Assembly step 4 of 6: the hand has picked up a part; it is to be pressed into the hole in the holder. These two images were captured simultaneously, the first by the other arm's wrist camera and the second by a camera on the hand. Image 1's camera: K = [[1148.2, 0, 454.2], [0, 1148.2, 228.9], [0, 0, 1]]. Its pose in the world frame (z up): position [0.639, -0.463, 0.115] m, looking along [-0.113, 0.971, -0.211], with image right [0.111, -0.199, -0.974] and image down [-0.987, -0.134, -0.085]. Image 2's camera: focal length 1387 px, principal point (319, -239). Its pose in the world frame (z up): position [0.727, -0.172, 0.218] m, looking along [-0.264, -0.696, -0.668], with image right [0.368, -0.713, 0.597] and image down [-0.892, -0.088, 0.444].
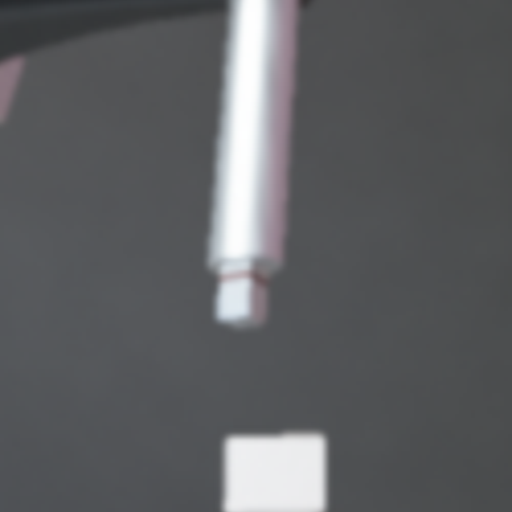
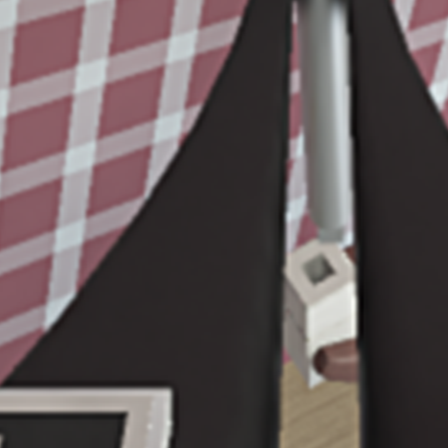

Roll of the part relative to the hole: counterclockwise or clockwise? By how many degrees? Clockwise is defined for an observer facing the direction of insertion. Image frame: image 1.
Hard to tell from this view: somewhere between 53.0 degrees clockwise and 21.0 degrees clockwise. A closer look or another angle would help.
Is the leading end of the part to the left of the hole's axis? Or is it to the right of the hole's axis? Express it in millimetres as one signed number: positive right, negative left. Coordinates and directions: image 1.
-4.4
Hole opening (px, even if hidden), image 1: (276, 446)
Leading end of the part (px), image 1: (241, 321)
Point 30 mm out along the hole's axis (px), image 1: (280, 207)
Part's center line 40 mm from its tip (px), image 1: (262, 33)
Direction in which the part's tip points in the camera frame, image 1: [0.00, 0.92, -0.38]
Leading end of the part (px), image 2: (330, 233)
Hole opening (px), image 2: (317, 269)
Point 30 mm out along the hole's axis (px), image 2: (314, 150)
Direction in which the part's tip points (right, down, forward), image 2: [0.03, 0.82, 0.57]
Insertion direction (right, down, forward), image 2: [0.01, 0.80, 0.60]
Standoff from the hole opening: 15.0 mm
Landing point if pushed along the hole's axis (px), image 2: (331, 290)
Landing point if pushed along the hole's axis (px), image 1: (237, 446)
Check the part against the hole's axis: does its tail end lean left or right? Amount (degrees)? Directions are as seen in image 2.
Left, 1.0 degrees
